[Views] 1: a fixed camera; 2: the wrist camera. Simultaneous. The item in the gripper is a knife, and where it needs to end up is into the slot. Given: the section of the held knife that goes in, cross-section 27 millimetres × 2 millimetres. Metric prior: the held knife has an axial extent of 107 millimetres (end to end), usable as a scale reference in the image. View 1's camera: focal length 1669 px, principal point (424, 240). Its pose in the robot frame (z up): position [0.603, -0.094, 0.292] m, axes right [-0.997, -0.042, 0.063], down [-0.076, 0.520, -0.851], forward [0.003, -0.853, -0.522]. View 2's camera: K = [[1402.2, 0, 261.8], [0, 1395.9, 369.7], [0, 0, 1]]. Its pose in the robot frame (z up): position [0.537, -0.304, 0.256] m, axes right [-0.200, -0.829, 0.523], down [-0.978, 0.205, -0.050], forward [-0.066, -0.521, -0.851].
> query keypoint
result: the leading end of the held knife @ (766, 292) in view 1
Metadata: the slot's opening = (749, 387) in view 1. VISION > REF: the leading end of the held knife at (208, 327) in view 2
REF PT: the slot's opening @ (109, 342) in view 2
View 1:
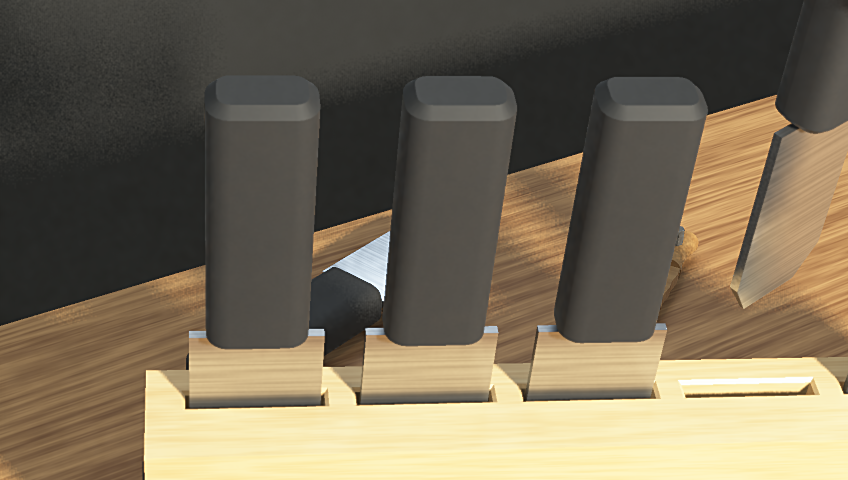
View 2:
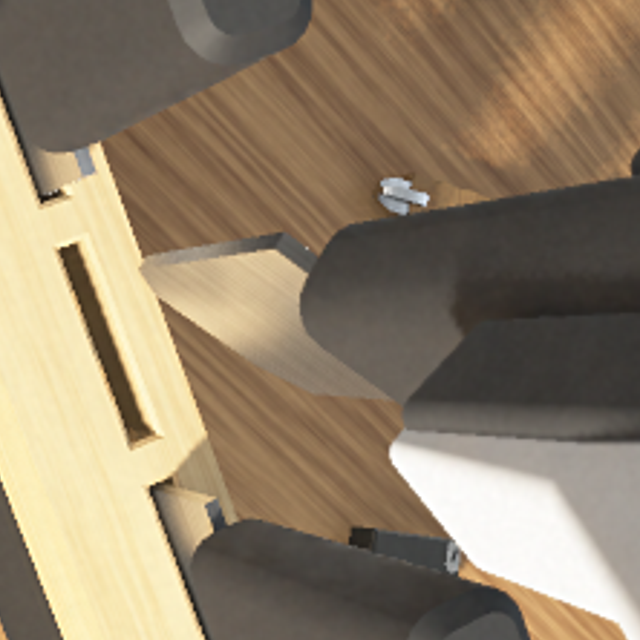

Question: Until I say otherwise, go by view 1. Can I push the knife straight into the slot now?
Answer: Not yet. Roll the knife 36° clockwise, as seen from its tail end. Shift the knife 2.3 mm to the right and 6.1 mm toward the viewer. Then slide it straight in.
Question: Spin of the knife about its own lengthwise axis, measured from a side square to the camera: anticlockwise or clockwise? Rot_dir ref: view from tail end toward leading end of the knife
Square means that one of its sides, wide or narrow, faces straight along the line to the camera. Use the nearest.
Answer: Clockwise
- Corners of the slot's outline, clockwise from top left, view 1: (682, 382), (810, 379), (815, 392), (686, 395)
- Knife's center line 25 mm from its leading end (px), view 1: (794, 200)
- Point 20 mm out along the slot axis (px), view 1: (769, 321)
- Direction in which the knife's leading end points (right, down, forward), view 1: [-0.09, 0.76, 0.65]
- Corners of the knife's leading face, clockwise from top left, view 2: (158, 287), (260, 359), (256, 365), (154, 294)
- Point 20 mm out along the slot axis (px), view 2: (154, 341)
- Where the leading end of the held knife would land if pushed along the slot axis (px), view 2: (152, 330)
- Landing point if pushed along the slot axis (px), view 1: (744, 365)
